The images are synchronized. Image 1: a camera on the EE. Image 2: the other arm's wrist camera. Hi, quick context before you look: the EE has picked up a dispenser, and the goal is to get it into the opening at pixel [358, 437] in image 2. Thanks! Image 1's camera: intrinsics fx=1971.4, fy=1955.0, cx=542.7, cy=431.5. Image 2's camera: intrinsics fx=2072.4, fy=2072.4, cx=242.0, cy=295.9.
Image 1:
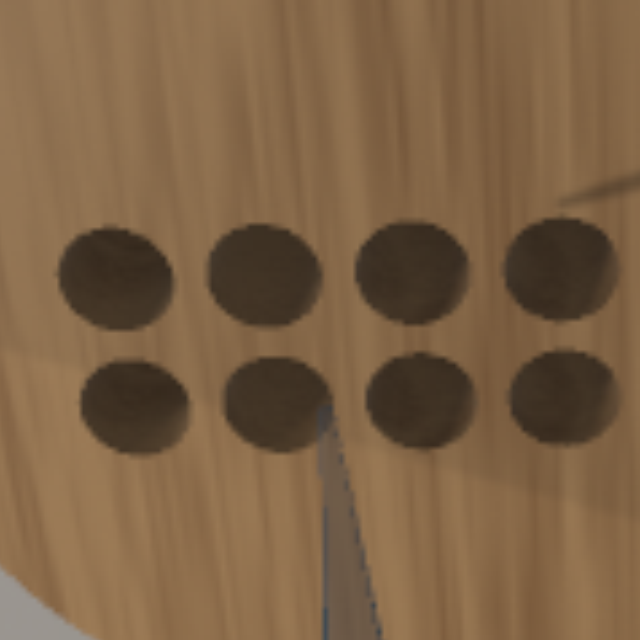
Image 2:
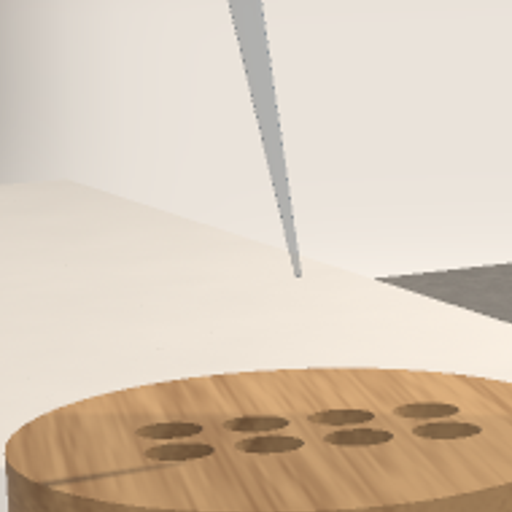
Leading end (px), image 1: [326, 409]
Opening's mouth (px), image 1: [264, 276]
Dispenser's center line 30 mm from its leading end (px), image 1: [349, 612]
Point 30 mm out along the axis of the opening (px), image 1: [219, 434]
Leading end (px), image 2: [298, 276]
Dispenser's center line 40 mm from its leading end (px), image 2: [249, 21]
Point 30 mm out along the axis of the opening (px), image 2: [351, 249]
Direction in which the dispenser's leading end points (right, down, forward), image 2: [0.19, 0.96, 0.20]
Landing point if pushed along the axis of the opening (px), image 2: [305, 441]
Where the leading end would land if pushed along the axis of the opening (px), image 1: [353, 274]
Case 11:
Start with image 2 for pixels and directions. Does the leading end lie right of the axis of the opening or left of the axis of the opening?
Left
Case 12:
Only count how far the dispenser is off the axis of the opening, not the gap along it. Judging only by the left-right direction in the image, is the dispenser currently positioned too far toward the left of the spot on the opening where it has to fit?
Yes
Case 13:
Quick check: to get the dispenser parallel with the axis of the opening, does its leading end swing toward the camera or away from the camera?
Toward
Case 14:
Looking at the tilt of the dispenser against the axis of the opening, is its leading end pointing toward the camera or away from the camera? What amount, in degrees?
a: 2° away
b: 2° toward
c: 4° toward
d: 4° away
a
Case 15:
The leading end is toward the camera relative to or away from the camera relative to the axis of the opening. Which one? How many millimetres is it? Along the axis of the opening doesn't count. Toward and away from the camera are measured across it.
Toward, 1.6 mm
